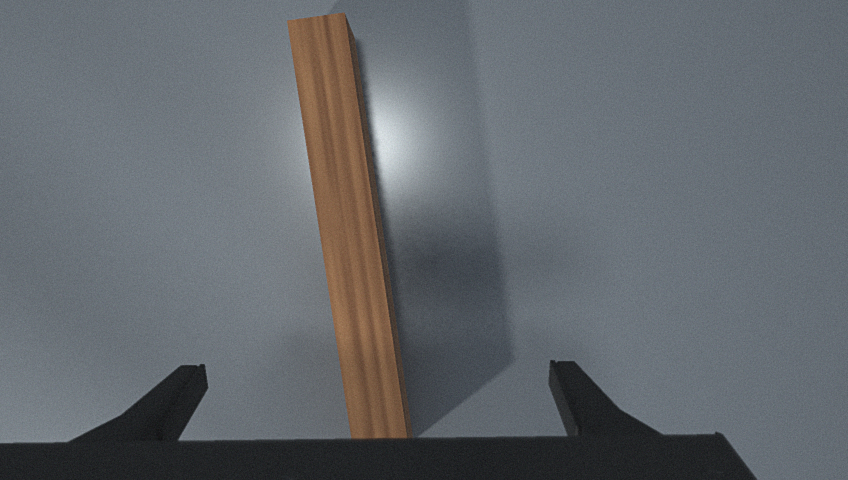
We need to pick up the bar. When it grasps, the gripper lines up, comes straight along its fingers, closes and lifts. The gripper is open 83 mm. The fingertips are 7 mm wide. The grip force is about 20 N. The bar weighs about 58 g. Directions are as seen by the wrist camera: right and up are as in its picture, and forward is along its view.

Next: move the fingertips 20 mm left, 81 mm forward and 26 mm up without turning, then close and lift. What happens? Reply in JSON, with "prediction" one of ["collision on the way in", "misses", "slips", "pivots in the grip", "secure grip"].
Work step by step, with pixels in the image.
Open fingertips: (232, 257) and (451, 255)
Their height above the table: 9 mm
Way in: clear.
The fingers overlap it by 25 mm from their tips.
Width at the pads: 19 mm
Once gripped, the pads press on it about 5° from head-on.
Weight: about 58 g
Center of mass: (356, 251)
The pads can hold that.
Answer: {"prediction": "secure grip"}

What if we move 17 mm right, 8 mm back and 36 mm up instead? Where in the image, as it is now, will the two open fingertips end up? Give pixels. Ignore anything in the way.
(267, 228) and (629, 225)

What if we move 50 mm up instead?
(207, 167) and (548, 165)

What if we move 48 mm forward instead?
(261, 341) and (517, 339)

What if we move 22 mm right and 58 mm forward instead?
(334, 336) and (578, 334)

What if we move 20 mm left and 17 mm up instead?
(126, 305) and (468, 301)

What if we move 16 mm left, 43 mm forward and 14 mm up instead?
(206, 300) and (469, 297)

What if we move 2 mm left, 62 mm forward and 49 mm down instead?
(266, 477) and (505, 474)

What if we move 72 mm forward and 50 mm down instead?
(279, 467) and (507, 464)
